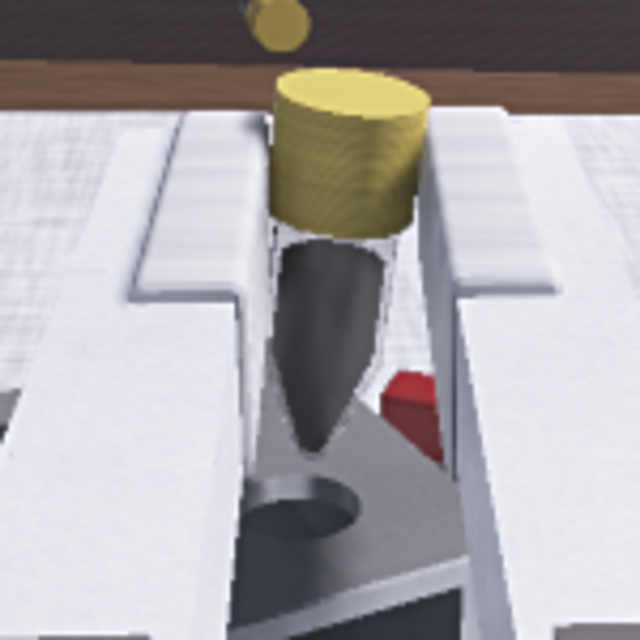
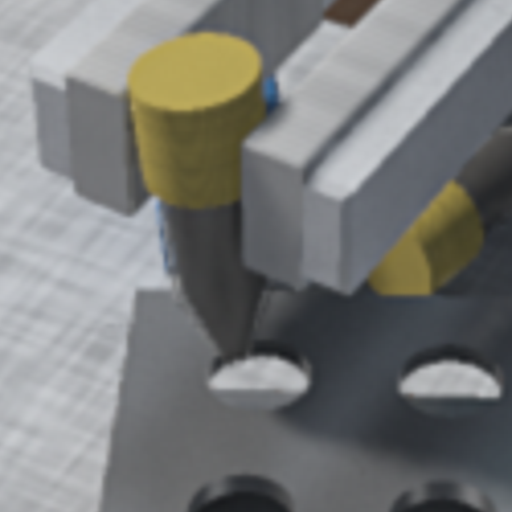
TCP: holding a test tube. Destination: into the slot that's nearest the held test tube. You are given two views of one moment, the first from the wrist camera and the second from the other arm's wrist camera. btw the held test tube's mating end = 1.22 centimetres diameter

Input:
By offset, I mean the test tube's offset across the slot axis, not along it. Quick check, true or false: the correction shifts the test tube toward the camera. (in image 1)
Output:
True
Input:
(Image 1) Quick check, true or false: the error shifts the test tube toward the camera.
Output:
False
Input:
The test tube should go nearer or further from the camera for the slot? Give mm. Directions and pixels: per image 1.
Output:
Nearer, 3.2 mm.
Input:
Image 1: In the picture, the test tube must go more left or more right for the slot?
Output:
More left
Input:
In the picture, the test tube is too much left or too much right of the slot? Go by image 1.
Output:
Too much right
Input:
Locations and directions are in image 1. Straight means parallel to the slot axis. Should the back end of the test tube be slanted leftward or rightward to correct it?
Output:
It should be slanted leftward.
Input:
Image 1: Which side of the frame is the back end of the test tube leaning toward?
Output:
Right
